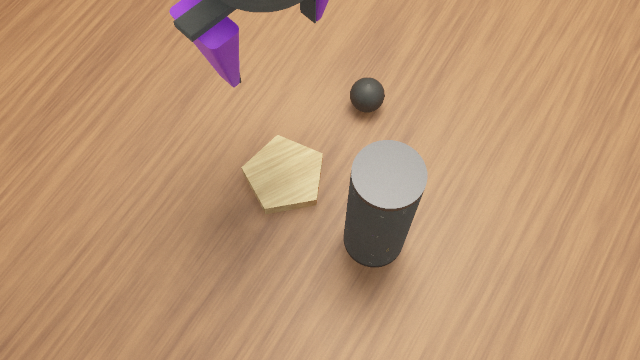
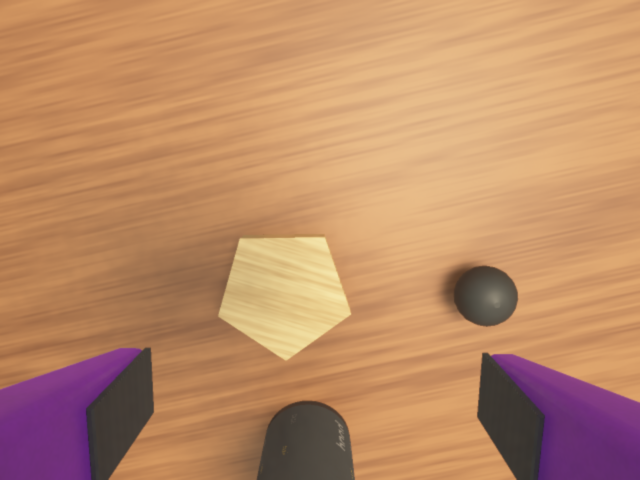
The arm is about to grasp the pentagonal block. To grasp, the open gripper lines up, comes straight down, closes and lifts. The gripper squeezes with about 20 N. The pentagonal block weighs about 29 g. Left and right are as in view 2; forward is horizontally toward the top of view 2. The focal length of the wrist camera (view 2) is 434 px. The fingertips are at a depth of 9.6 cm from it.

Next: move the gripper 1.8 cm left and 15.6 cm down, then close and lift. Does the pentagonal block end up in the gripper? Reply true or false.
true

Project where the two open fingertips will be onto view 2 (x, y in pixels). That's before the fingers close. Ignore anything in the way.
(224, 250) and (349, 252)
